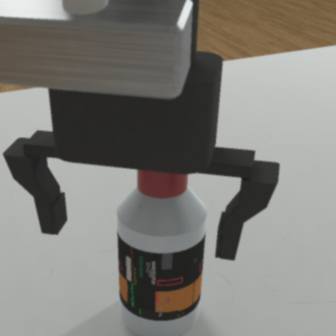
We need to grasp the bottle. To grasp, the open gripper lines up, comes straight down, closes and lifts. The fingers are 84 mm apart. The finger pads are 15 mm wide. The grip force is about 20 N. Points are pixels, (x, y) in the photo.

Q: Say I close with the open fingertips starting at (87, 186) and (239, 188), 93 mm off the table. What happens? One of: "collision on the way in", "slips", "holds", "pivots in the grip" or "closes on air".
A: holds
